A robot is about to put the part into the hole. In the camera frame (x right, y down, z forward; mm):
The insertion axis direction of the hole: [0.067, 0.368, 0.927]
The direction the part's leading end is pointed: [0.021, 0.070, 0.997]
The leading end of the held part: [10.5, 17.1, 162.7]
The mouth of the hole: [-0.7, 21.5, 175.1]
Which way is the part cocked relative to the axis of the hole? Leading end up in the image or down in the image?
Up
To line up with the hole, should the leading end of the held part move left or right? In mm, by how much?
12.0 mm left
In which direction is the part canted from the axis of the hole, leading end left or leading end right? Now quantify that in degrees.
2 deg left
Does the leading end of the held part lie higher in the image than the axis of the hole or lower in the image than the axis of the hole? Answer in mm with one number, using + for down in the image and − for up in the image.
0.5
